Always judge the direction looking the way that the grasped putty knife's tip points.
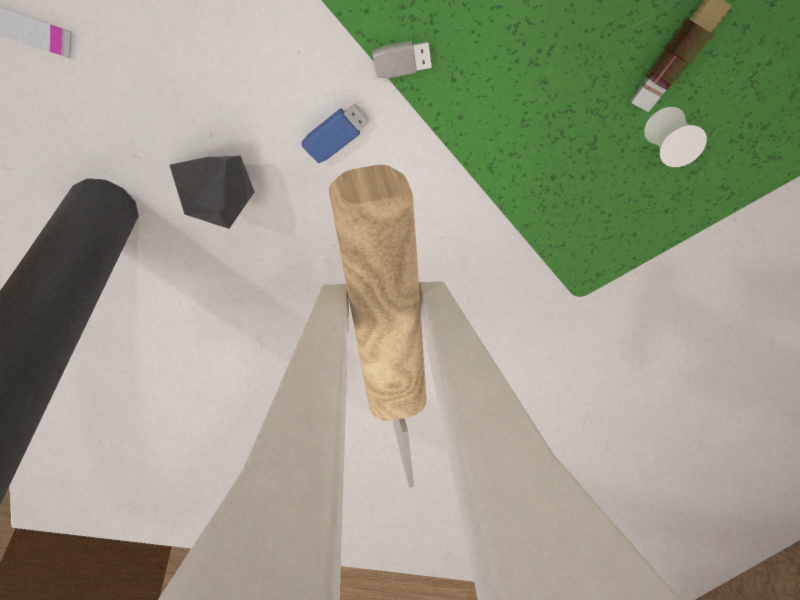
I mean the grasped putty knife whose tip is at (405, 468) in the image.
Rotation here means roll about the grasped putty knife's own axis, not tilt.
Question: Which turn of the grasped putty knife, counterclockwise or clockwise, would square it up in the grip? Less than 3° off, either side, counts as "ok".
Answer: Clockwise
